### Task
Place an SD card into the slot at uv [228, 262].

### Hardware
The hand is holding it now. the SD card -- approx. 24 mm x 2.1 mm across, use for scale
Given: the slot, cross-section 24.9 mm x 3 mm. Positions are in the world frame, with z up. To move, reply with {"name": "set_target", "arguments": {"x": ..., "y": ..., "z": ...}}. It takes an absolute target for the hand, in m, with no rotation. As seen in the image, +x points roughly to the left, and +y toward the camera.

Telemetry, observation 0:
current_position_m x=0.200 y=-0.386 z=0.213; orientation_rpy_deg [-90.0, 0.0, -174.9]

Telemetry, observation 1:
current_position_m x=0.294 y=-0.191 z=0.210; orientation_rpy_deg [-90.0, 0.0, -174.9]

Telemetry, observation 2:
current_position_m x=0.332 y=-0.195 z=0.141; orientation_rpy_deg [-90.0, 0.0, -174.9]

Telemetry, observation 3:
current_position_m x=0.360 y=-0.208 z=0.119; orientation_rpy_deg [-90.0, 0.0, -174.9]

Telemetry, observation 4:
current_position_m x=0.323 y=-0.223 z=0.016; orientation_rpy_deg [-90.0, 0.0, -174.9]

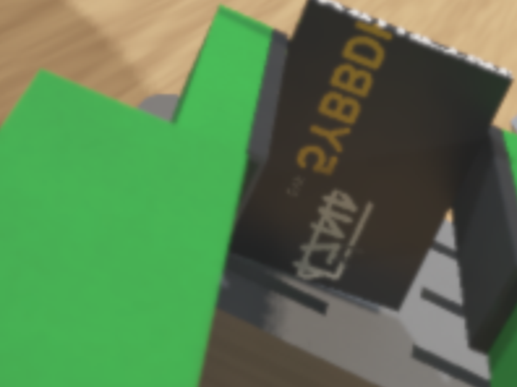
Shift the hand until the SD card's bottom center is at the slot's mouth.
{"name": "set_target", "arguments": {"x": 0.332, "y": -0.220, "z": 0.015}}
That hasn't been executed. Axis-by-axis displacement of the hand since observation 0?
x=0.123 y=0.163 z=-0.197
